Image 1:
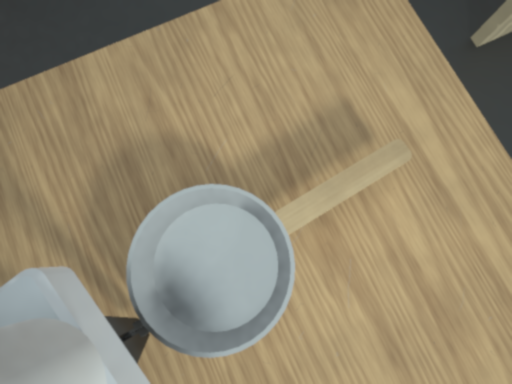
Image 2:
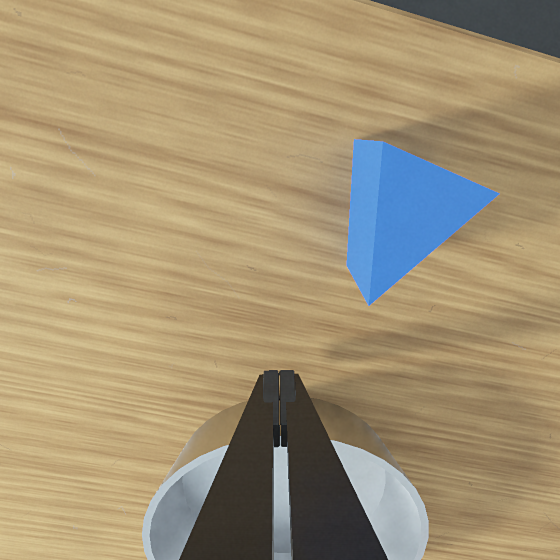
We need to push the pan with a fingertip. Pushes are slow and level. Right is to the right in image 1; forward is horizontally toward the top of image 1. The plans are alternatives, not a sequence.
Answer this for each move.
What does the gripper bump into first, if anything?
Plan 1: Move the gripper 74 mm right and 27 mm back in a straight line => The pan
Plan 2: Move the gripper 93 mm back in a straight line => Nothing
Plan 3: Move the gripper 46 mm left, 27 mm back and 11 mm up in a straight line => Nothing
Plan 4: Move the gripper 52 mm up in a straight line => Nothing
